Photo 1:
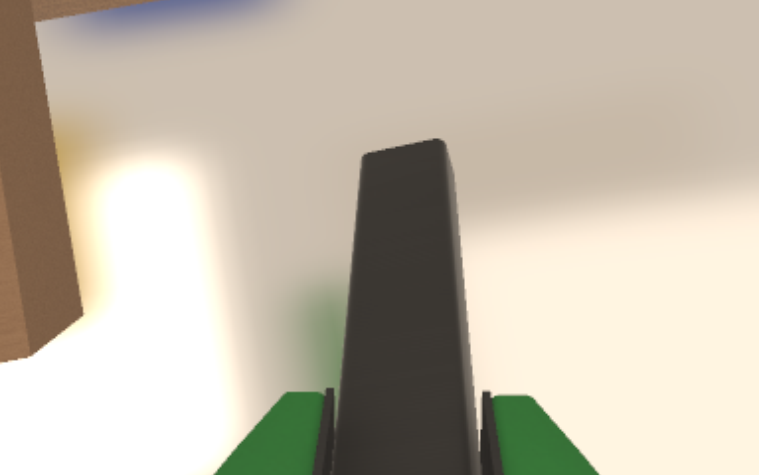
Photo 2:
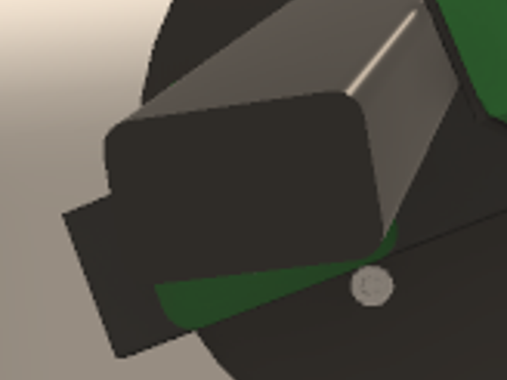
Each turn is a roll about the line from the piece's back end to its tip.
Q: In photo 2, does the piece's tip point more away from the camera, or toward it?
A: toward
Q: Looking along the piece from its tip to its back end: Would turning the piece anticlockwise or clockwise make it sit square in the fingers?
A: anticlockwise
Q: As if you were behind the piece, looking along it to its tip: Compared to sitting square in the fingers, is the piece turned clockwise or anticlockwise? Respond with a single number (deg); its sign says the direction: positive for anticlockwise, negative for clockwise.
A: 14
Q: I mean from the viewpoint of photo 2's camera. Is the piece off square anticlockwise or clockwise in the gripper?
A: clockwise
